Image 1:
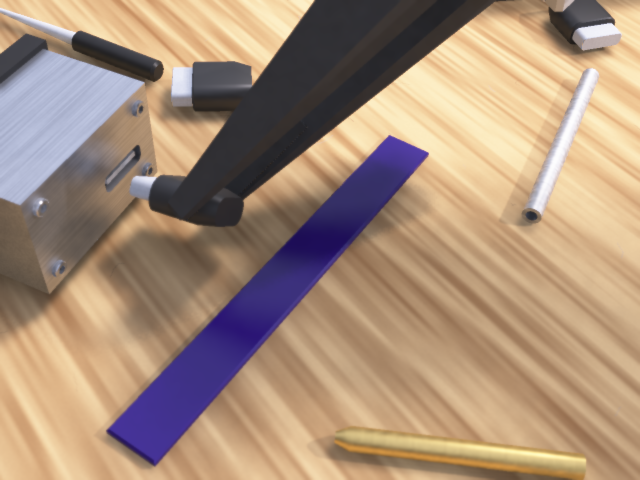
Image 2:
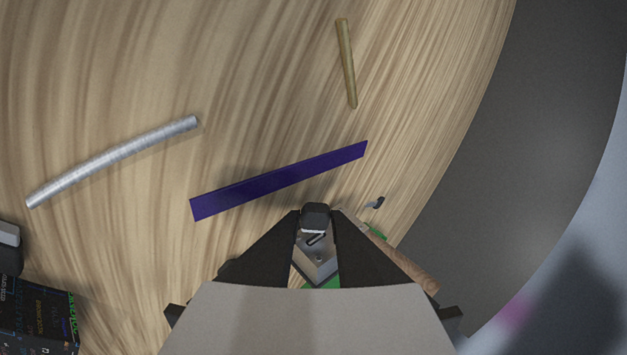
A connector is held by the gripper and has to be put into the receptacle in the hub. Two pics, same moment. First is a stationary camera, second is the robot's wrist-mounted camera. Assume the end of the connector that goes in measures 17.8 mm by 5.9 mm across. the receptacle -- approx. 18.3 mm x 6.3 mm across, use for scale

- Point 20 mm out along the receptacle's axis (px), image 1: x=181, y=189
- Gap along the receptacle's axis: 7.6 mm
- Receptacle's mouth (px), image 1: x=123, y=168
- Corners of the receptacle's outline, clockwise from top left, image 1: x=139, y=142, x=141, y=157, x=107, y=195, x=103, y=179
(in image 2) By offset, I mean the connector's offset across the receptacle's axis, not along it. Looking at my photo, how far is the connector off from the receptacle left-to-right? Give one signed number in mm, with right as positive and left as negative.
-2.8 mm
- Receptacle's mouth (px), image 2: x=316, y=238
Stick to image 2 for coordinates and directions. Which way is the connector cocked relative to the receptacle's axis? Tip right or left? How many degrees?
Left, 4.1 degrees
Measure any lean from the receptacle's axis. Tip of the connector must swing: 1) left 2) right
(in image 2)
2
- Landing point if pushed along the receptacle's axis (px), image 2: x=312, y=234
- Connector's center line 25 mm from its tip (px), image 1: x=219, y=208
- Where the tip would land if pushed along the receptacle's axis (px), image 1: x=125, y=178
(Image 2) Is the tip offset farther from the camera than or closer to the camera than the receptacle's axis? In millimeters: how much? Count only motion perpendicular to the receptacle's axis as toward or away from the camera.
Farther, 3.0 mm
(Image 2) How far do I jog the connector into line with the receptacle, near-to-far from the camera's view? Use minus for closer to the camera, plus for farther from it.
-3.0 mm
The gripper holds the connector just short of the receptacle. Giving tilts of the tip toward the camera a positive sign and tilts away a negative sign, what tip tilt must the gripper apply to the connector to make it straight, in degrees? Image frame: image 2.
+3.1°
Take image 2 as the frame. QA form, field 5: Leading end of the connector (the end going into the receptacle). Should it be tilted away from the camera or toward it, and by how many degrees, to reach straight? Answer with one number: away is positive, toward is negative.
-3.1°
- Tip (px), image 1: x=146, y=186
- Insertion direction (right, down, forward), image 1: [-0.91, -0.33, 0.25]
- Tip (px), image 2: x=312, y=229
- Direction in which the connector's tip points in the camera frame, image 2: [-0.11, 0.71, 0.69]
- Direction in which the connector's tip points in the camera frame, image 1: [-0.90, -0.28, 0.32]
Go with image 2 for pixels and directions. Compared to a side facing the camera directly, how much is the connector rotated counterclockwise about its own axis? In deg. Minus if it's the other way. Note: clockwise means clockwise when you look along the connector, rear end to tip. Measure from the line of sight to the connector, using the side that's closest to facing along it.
7.6
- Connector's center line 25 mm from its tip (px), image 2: x=316, y=210
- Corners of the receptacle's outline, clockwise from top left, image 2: x=304, y=241, x=322, y=229, x=327, y=234, x=309, y=247
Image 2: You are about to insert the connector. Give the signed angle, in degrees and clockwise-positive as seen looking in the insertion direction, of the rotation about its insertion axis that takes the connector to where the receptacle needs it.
-40.7°
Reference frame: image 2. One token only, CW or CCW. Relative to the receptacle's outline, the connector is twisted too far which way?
CW
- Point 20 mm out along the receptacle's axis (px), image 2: x=317, y=223
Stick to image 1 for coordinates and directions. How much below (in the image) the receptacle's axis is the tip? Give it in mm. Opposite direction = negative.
2.6
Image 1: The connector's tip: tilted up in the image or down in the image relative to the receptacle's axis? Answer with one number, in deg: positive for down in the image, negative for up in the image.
2.5
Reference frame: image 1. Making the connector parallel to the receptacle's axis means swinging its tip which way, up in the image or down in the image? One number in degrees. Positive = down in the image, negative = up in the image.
-2.5
